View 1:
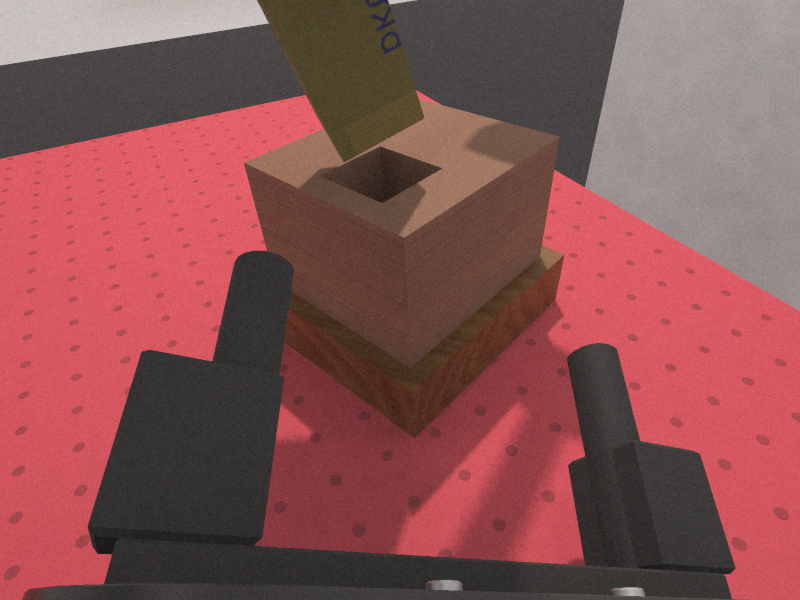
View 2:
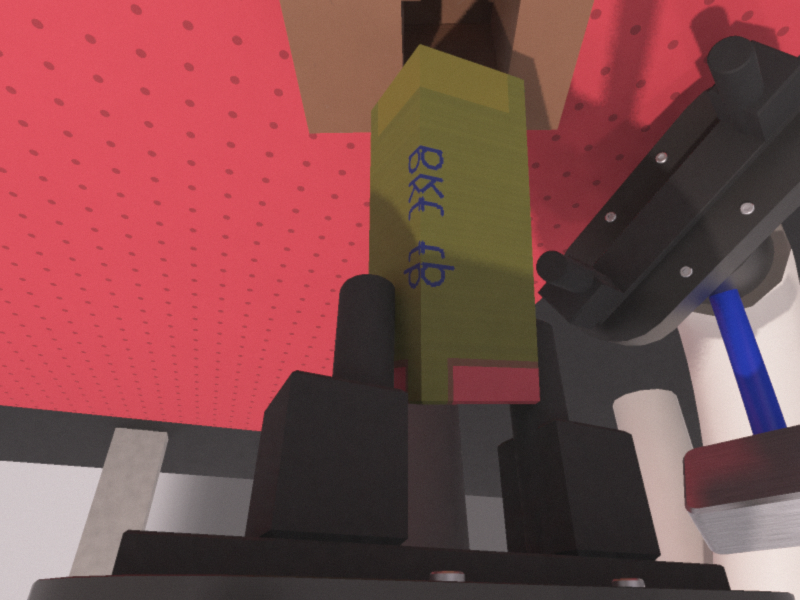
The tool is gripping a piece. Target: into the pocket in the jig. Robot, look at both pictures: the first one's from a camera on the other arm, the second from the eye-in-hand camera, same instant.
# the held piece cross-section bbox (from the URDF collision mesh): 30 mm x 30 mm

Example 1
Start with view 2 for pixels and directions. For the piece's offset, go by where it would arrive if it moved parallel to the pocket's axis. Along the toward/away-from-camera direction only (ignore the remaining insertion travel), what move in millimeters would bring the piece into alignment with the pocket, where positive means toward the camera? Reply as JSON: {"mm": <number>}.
{"mm": -1.1}

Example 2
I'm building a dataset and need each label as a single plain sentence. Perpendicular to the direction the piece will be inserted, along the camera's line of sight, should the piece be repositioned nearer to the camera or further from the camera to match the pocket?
It should be repositioned further from the camera.

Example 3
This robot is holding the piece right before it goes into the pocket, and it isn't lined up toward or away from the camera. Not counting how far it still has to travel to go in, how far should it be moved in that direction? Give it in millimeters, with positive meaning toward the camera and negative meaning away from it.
-1.1 mm

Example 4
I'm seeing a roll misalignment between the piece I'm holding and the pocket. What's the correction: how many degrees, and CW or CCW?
27° CCW

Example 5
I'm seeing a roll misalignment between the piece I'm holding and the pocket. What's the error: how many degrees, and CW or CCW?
27° CW

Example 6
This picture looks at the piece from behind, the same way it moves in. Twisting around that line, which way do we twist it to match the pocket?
Counterclockwise.

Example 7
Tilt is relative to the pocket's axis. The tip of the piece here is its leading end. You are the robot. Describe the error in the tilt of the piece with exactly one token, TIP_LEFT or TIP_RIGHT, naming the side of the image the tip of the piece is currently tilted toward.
TIP_RIGHT

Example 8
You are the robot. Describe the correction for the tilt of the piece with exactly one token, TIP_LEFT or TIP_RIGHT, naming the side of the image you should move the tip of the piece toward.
TIP_LEFT

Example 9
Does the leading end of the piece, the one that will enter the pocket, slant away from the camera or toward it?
toward

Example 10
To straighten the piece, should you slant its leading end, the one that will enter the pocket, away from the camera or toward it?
away

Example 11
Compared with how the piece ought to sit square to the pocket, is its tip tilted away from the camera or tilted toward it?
Toward it

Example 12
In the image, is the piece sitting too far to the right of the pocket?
No
